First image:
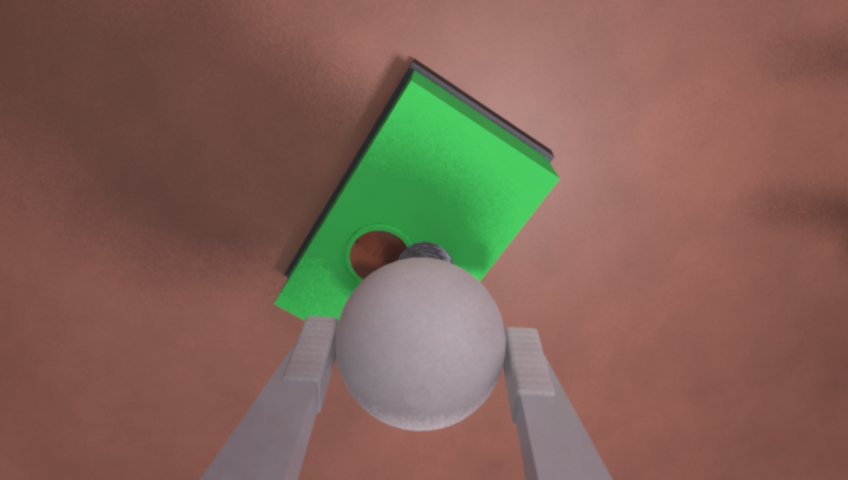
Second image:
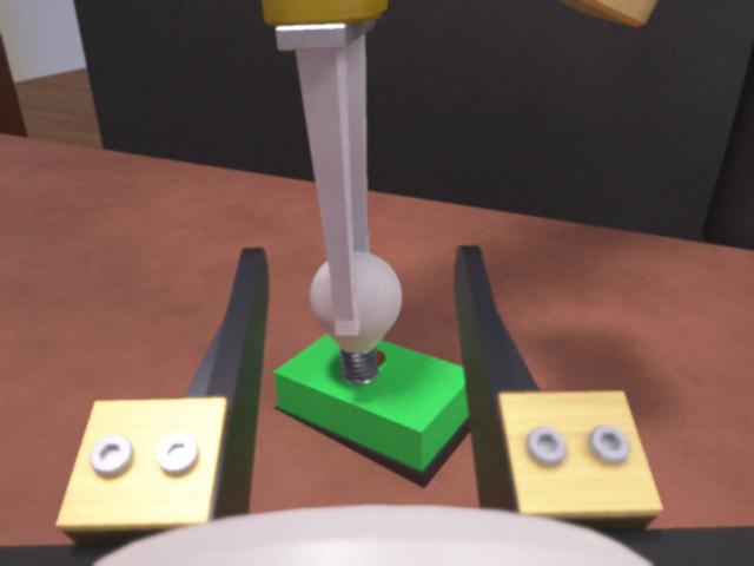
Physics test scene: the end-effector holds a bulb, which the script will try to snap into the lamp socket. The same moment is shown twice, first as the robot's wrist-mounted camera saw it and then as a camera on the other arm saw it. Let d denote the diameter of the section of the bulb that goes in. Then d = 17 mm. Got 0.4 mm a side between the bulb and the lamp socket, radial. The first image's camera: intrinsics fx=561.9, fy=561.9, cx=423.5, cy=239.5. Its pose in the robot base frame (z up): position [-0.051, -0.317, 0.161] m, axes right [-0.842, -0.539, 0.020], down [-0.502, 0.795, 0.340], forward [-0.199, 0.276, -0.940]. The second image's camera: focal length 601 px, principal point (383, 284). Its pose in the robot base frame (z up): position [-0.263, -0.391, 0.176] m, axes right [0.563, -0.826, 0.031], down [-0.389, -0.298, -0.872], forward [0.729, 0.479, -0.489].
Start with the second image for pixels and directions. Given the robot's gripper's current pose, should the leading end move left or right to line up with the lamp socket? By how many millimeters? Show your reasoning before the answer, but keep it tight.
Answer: Leading end at (360, 374), lamp socket at (367, 358)
Gap along the axis ≈ 0.2 mm
Pushed straight in, it lands at (360, 374)
Its miss has a component of 8.0 px left
Scale that way ≈ 2.18 px/mm
Offset = 8.0 / 2.18 = 3.7 mm
So: right, 3.7 mm

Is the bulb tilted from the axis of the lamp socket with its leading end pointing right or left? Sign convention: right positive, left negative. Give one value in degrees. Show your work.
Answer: Leading end at (360, 374)
50 mm back along its center line: (354, 274)
If it were straight, that would be at (353, 274)
The difference has a component of 1.5 px right
At about 2.43 px/mm, that's 1.5 / 2.43 = 0.6 mm
Its tail end leans asin(0.6 / 50) = 1° that way, so its leading end points left
So: -1

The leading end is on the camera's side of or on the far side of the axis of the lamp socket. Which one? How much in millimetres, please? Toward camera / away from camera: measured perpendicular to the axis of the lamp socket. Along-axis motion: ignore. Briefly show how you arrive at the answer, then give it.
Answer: The second image: leading end at (360, 374), lamp socket at (367, 358)
The first image: leading end at (424, 266), lamp socket at (379, 258)
Let g be the gap along the axis, d the offset away from the second image's camera, and s the offset to the right in the second image
s ≈ -3.7 mm
In the second image it looks -6.9 mm out along the axis: 0.83 g + 0.55 d = -6.9
In the first image it looks 13.4 mm across the axis (right is positive): -0.95 d - 0.32 s = 13.4
Solving: g = 0.2 mm, d = -12.9 mm
So: camera's side, 12.9 mm
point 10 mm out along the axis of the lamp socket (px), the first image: (376, 274)
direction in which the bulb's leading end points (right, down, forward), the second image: [0.03, 0.89, 0.45]
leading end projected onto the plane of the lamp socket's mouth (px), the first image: (425, 266)

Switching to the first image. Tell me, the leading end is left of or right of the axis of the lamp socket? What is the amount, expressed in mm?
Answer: right, 13.4 mm

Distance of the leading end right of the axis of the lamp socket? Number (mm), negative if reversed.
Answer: 13.4
